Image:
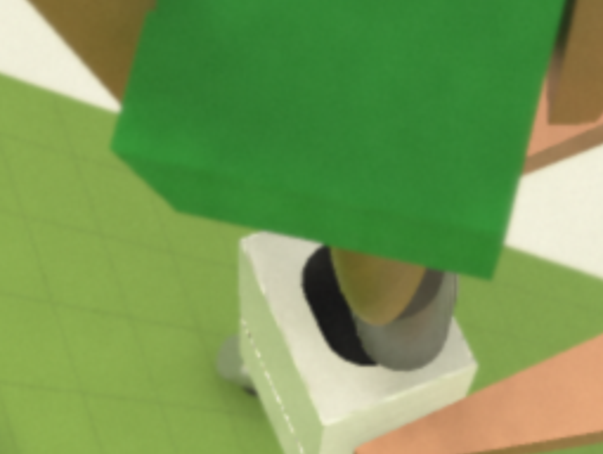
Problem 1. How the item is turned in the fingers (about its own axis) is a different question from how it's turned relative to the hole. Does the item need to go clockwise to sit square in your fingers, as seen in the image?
No
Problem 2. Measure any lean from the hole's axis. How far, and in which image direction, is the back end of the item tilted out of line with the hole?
7° to the left
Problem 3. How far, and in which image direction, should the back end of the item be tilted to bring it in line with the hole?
7° to the right
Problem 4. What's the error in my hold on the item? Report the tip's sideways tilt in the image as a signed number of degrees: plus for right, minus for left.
7°
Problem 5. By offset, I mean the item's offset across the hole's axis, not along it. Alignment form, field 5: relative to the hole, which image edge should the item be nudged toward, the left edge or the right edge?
Left edge
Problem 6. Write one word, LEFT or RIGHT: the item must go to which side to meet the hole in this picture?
LEFT
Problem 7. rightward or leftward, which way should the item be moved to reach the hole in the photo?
leftward
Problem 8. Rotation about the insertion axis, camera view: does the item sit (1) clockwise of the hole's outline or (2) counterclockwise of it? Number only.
1
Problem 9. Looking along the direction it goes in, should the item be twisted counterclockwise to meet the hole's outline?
Yes.
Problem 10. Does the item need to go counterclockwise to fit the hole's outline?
Yes
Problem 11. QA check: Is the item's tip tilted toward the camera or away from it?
The tip is tilted 10° away from the camera.
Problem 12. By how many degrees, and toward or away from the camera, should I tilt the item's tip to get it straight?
10 degrees, toward the camera.
